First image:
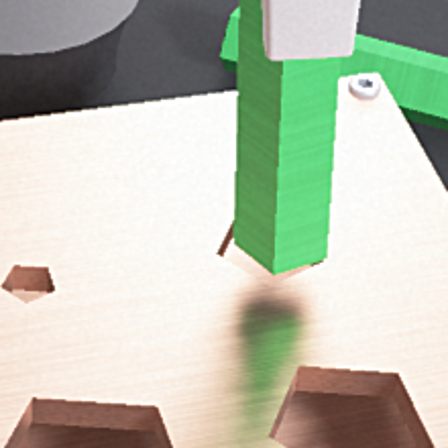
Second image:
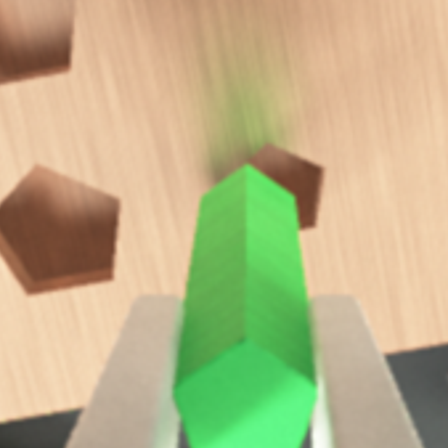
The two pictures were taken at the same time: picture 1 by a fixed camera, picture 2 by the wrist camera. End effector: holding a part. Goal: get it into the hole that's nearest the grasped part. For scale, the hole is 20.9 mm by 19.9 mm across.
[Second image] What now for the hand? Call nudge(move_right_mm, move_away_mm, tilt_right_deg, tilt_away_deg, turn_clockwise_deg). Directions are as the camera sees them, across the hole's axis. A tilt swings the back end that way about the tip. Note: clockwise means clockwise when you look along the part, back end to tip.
nudge(6.1, -0.6, 0, 4, -11)
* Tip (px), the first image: (282, 241)
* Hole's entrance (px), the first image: (269, 245)
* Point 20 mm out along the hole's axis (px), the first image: (280, 167)
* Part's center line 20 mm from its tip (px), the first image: (286, 162)
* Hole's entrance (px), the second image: (277, 193)
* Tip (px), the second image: (246, 210)
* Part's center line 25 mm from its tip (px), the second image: (246, 256)
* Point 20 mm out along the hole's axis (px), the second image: (281, 233)
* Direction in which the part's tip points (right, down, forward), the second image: [0.00, -0.22, 0.98]
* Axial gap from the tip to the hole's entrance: 7 mm
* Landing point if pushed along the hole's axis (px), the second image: (246, 197)
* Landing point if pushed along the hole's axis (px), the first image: (279, 267)
